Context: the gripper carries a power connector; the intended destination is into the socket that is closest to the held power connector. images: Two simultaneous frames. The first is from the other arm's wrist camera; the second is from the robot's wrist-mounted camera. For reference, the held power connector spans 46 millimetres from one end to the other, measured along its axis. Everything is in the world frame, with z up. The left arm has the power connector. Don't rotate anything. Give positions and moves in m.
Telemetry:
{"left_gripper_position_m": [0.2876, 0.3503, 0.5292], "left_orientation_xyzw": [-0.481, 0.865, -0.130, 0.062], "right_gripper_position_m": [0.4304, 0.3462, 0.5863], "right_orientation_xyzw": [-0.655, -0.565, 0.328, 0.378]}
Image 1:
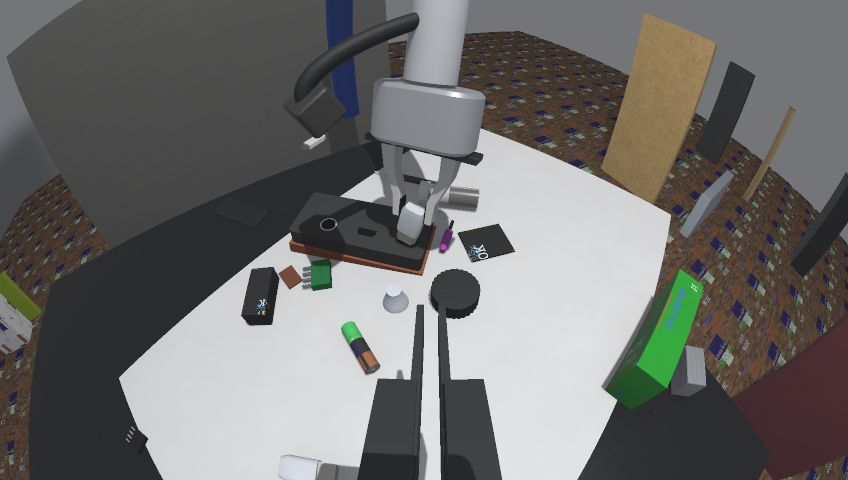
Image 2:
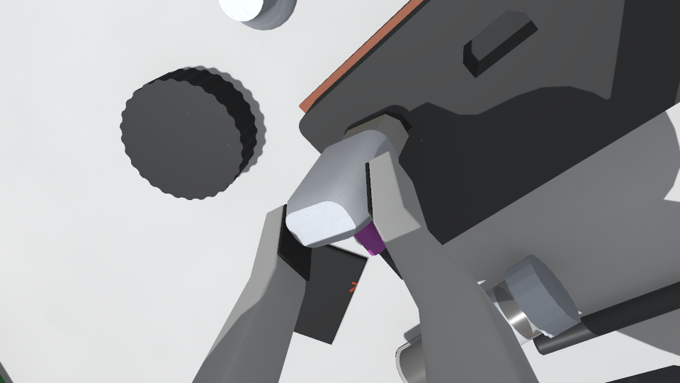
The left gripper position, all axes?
[0.2876, 0.3503, 0.5292]
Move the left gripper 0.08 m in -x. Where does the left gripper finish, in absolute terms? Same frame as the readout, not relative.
[0.2076, 0.3503, 0.5292]
